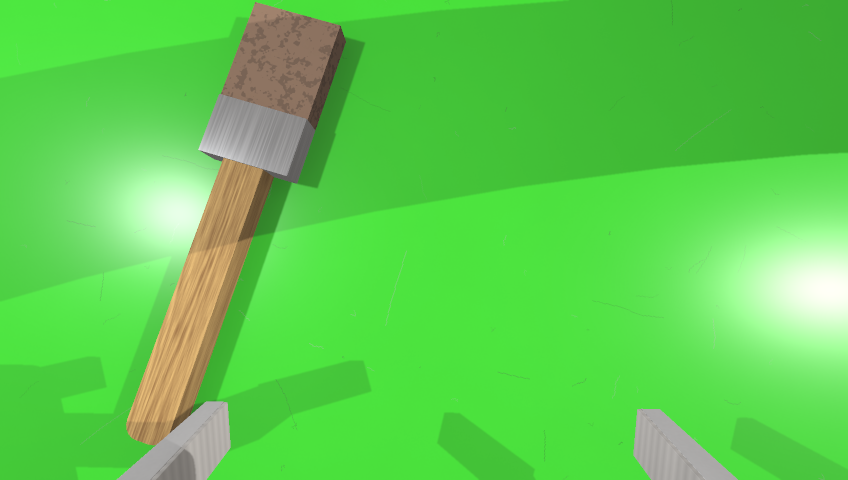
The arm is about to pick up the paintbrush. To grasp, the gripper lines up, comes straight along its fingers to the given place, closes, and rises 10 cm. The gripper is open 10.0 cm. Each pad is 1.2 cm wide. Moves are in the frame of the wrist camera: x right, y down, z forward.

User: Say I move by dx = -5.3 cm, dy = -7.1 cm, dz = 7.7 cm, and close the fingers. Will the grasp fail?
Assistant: No

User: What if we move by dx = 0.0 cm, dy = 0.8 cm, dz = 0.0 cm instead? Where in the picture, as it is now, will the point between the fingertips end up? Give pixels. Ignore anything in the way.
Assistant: (430, 459)

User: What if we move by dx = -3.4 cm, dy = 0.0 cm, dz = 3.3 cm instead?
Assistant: (325, 382)

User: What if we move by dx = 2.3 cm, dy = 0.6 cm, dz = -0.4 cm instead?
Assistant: (527, 461)
